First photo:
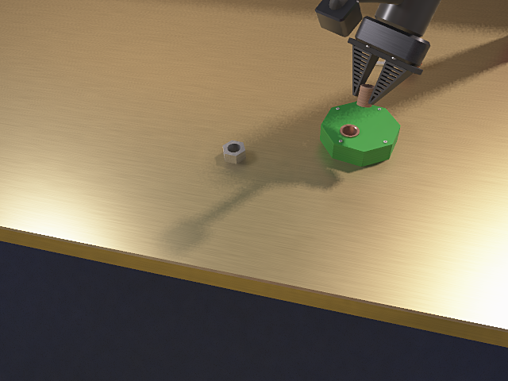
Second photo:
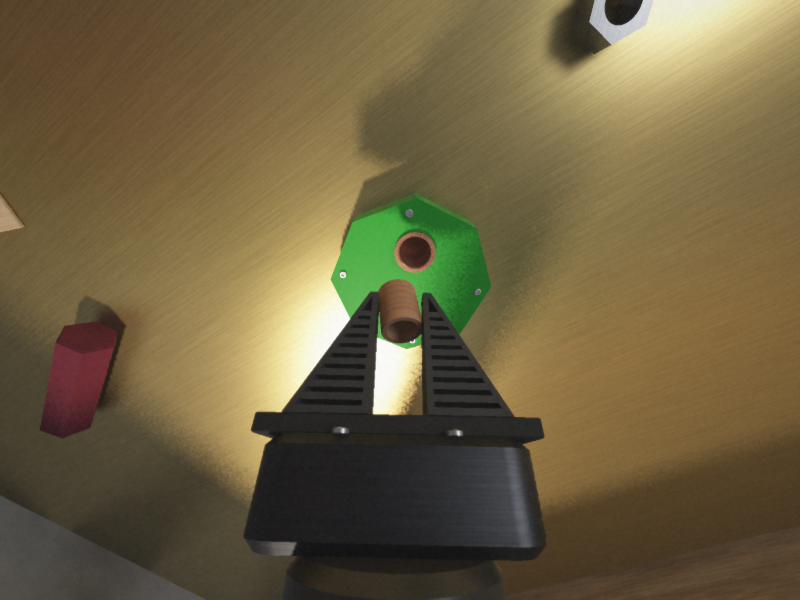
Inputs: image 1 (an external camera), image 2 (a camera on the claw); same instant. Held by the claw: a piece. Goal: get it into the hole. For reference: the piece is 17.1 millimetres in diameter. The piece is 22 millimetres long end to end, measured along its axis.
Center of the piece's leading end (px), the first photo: (364, 104)
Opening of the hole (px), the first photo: (349, 130)
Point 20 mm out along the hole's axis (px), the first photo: (351, 117)
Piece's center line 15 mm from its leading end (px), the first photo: (366, 92)
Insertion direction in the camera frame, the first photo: [0.03, 0.68, 0.73]
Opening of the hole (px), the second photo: (415, 252)
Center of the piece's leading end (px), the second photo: (396, 293)
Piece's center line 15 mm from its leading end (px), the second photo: (400, 317)
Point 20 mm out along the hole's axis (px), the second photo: (416, 264)
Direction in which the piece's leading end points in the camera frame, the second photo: [-0.12, -0.69, 0.71]
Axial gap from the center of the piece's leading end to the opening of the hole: 38.9 mm
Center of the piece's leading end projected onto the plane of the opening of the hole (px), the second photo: (398, 265)
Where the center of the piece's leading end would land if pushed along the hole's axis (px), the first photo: (360, 131)
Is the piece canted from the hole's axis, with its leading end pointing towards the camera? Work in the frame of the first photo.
Yes
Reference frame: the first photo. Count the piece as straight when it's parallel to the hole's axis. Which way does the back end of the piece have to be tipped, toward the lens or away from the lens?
Toward the lens
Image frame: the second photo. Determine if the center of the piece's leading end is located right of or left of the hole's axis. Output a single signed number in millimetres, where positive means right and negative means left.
-9.9
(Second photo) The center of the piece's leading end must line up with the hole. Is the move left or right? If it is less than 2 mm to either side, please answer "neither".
Right
